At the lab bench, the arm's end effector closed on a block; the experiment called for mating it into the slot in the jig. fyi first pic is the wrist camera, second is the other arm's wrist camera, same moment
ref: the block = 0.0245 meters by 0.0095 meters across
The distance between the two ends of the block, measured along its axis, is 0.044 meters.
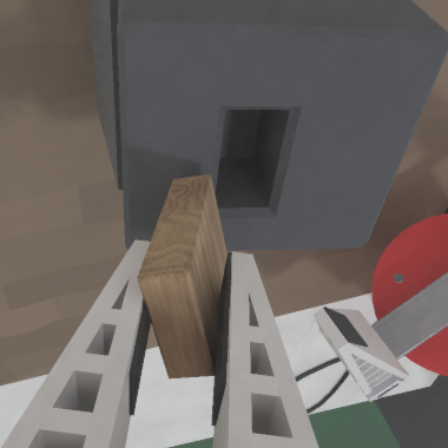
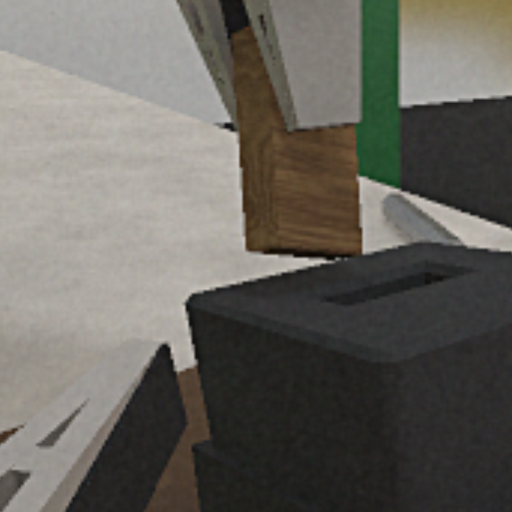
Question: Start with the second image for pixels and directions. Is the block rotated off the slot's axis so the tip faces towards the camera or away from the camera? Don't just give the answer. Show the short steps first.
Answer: If it were straight, the block would be seen about 80° from end-on
It's seen about 98° from end-on
Its back end leans 98 - 80 = 18° away from the camera, so its tip points towards the camera
So: towards
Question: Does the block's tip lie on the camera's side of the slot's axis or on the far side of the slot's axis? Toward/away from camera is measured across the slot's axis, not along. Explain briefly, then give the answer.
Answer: The second image: tip at (307, 254), slot at (390, 281)
The first image: tip at (201, 218), slot at (250, 167)
Let g be the gap along the axis, d the offset away from the second image's camera, and s the offset to the right in the second image
s ≈ -16.2 mm
In the second image it looks 7.3 mm out along the axis: 0.98 g + 0.21 d + 0.01 s = 7.3
In the first image it looks 9.0 mm out along the axis: 0.62 g - 0.64 d - 0.46 s = 9.0
Solving: g = 6.7 mm, d = 4.1 mm
So: far side
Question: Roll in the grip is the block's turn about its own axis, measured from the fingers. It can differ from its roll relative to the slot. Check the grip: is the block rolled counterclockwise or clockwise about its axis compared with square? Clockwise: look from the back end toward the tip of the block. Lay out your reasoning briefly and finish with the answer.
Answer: Across its tip, its midline runs from (292, 256) to (321, 252)
Square in the fingers, that would run from (297, 256) to (316, 251)
So it's rolled about 18° counterclockwise
So: counterclockwise
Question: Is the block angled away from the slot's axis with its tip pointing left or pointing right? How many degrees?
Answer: left, 4°
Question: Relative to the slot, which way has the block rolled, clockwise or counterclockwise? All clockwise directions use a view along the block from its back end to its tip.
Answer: counterclockwise
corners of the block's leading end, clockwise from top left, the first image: (176, 180), (208, 175), (225, 254), (195, 258)
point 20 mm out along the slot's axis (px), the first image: (265, 219)
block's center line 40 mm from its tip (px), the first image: (180, 317)
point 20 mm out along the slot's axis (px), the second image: (378, 184)
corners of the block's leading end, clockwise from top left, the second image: (250, 252), (280, 247), (359, 255), (330, 260)
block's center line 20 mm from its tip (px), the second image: (301, 158)
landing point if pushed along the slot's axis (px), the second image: (311, 286)
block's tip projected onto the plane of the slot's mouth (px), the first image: (199, 202)
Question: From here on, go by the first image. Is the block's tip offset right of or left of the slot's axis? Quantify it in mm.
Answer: left, 14.9 mm
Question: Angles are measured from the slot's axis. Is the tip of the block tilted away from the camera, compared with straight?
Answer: Yes
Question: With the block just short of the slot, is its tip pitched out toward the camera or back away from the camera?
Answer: Back away from the camera
